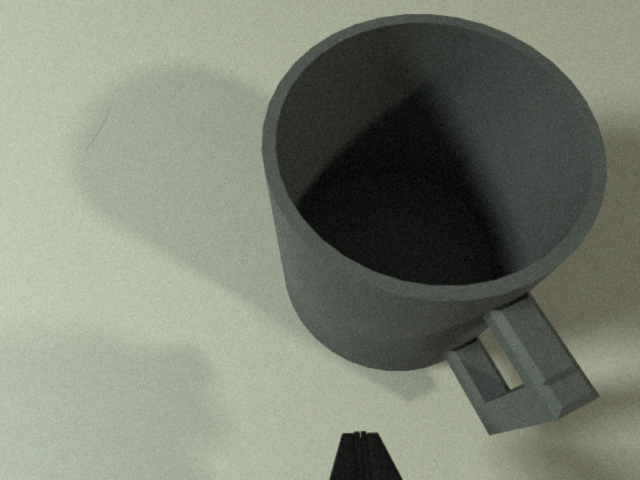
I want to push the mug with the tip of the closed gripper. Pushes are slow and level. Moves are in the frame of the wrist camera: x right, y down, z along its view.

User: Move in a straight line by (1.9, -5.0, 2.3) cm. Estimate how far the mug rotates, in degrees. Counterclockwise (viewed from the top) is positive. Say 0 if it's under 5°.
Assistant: 0
